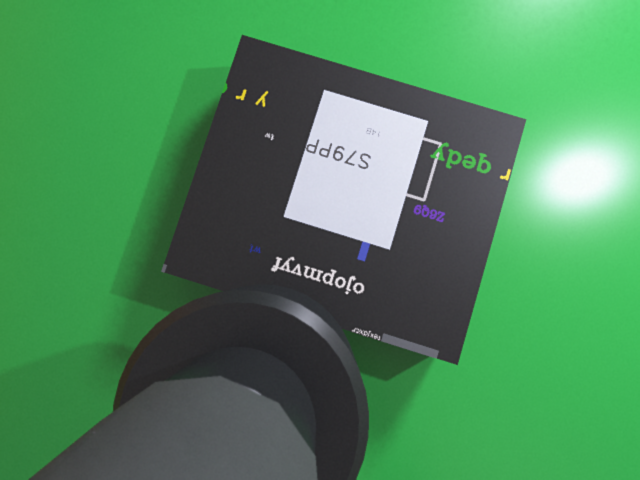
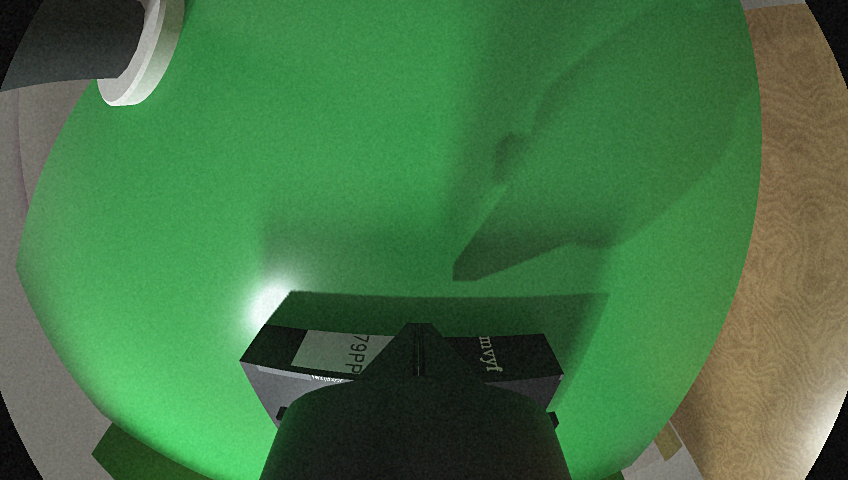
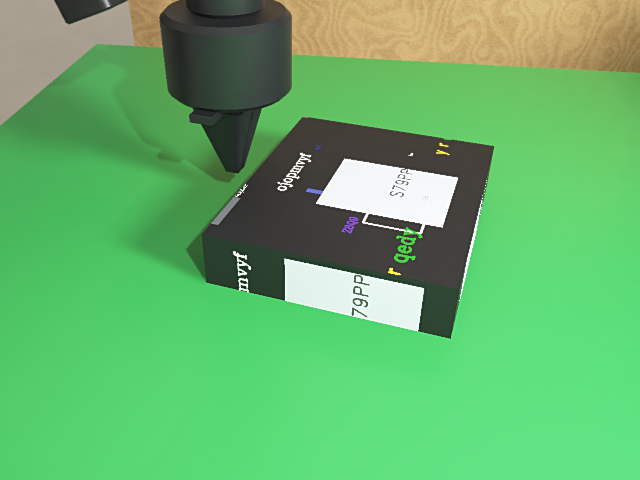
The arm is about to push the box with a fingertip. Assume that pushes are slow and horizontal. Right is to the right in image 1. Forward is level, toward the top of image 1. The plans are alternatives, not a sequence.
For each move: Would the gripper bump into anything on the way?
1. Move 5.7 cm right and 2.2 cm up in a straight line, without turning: No.
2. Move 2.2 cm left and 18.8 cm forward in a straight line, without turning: Yes.
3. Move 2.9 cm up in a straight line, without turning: No.
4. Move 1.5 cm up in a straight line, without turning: No.
